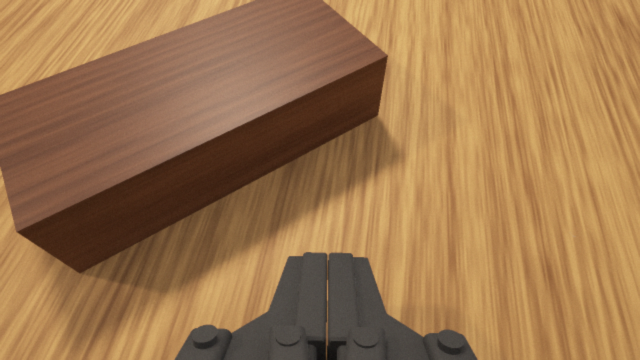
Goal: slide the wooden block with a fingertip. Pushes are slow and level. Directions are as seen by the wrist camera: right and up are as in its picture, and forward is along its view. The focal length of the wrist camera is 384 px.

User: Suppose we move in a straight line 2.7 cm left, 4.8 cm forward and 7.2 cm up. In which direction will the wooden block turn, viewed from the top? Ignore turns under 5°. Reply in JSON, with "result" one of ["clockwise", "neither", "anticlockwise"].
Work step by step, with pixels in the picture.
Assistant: The push goes from (327, 285) to (257, 69).
In the picture, it goes mostly up.
The center of mass is at (205, 109). Projected to the push's height, it's at (203, 103).
The push's line passes right of the center of mass.
Pushing up, right of the center of mass, turns it counterclockwise.
Answer: {"result": "anticlockwise"}

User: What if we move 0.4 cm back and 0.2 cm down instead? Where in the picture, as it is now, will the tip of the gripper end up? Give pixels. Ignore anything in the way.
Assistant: (327, 296)

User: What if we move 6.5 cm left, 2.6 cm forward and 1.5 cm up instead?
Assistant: (133, 218)

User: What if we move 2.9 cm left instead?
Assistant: (220, 285)
